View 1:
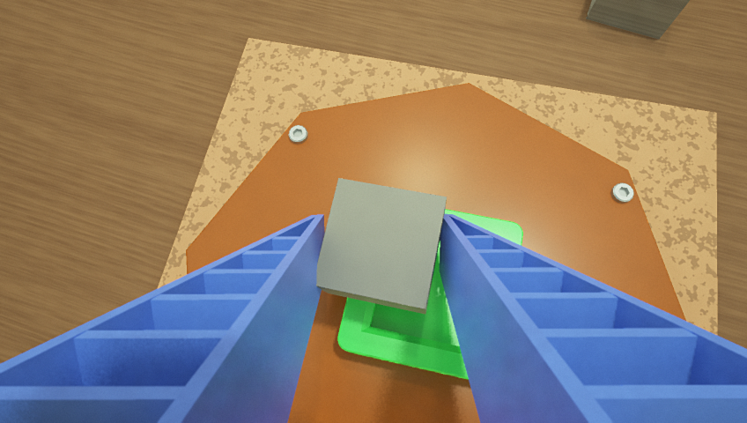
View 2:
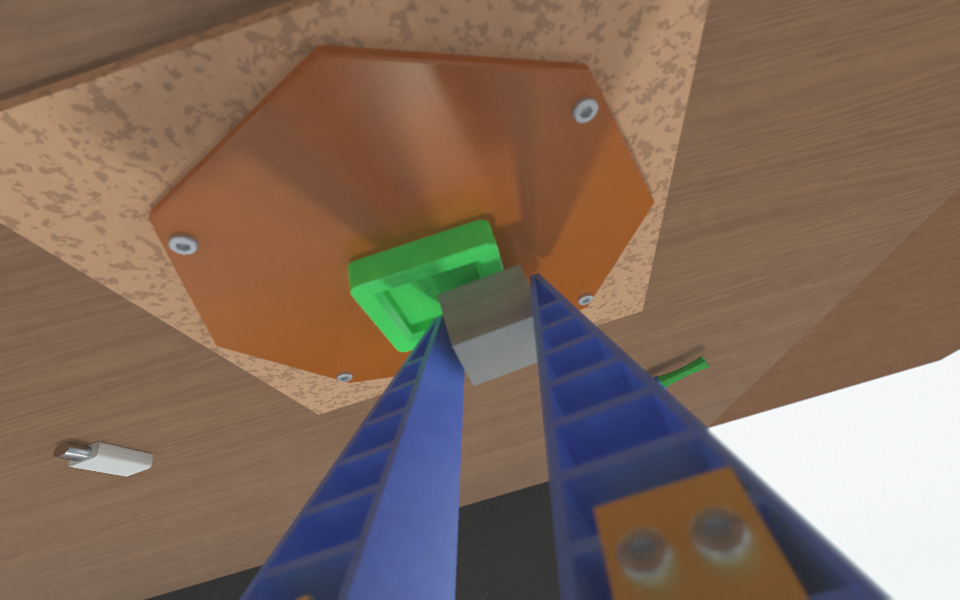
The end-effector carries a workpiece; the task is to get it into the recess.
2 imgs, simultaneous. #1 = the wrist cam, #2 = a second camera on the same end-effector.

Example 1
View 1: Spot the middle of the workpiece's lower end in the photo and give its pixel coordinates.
[386, 255]

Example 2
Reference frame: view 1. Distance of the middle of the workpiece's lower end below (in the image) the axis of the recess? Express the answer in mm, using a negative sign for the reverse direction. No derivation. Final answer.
-8

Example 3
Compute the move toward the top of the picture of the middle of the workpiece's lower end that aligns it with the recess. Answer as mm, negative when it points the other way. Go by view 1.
-8

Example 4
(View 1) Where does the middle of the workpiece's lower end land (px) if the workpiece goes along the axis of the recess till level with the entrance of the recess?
[386, 256]

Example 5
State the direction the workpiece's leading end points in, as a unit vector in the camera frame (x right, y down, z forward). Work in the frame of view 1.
[0.11, 0.25, 0.96]

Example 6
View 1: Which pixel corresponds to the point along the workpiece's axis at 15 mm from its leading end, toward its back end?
[381, 244]

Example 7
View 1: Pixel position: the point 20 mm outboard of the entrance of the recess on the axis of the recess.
[439, 268]

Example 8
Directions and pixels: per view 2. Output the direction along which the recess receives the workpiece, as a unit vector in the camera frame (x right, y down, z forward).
[-0.25, -0.81, 0.54]

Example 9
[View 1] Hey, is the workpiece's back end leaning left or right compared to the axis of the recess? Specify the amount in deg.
4 degrees left

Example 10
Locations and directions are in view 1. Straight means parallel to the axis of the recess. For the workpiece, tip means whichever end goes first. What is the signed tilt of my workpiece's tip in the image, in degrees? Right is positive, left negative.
4°

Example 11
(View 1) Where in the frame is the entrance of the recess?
[433, 283]

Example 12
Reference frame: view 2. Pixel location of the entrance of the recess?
[441, 305]

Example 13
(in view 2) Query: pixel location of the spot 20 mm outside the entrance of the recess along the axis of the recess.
[454, 357]

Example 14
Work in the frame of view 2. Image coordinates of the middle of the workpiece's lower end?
[486, 304]

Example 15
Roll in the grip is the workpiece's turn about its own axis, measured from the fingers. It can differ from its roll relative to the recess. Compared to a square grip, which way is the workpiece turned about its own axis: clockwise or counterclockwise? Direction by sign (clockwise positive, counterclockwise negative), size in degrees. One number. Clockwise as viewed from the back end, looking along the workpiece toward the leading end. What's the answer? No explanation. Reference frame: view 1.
13

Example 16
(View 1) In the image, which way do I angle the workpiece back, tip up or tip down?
Tip down

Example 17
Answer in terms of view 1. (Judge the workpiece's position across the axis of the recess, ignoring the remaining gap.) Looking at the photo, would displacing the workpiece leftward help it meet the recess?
No

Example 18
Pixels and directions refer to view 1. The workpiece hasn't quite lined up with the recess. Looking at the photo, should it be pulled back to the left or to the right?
It should be pulled back to the right.

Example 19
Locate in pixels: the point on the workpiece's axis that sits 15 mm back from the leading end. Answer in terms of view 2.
[500, 339]

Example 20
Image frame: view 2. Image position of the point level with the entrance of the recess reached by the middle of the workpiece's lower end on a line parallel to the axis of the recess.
[485, 299]
